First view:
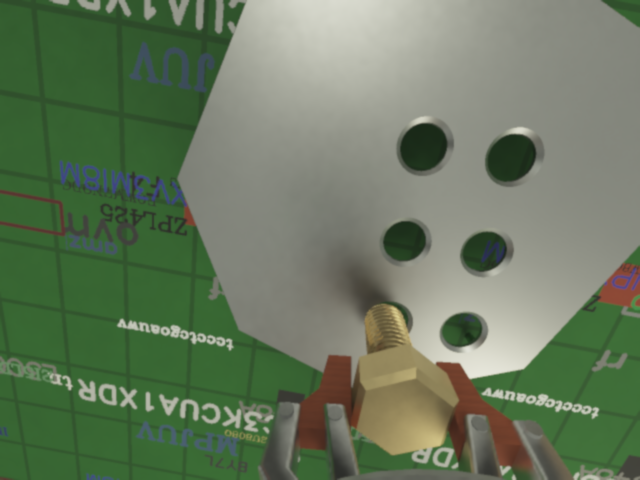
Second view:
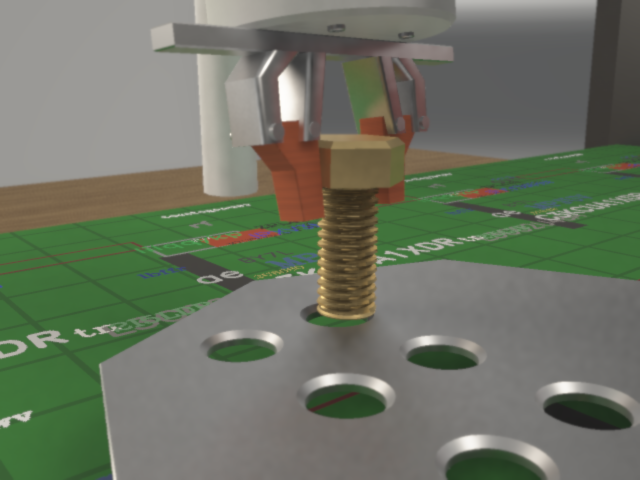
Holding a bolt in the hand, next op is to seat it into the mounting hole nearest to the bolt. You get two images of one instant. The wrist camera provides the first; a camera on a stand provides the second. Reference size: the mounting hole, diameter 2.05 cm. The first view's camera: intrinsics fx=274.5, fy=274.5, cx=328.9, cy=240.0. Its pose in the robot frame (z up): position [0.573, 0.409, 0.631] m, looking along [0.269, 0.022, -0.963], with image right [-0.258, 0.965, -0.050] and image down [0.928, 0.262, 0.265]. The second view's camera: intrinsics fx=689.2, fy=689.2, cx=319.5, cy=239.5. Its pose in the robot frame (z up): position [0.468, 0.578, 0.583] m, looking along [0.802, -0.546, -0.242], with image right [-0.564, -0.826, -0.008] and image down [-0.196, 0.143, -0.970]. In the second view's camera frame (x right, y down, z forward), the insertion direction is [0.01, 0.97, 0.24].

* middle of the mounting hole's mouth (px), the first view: (389, 322)
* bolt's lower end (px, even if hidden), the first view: (383, 320)
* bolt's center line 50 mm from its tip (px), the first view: (400, 400)
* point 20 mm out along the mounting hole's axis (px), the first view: (396, 347)
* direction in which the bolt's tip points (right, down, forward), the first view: [0.08, -0.26, 0.96]
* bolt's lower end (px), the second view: (346, 311)
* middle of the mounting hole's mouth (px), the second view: (336, 313)
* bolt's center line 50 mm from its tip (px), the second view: (349, 159)
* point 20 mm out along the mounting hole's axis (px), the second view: (336, 254)
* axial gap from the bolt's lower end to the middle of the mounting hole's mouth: 0.4 mm
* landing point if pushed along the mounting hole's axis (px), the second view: (346, 312)
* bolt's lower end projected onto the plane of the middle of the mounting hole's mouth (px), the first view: (383, 319)

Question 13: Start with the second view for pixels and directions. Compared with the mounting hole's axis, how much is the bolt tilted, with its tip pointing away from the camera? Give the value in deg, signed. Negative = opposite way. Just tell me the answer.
-1

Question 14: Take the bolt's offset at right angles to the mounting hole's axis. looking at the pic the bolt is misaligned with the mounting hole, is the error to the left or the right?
to the right

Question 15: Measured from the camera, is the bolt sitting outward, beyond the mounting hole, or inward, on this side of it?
Outward

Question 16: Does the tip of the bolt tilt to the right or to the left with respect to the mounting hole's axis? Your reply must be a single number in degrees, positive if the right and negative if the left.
-1

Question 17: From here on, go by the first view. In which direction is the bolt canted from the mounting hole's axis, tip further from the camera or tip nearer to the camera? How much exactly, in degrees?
0°
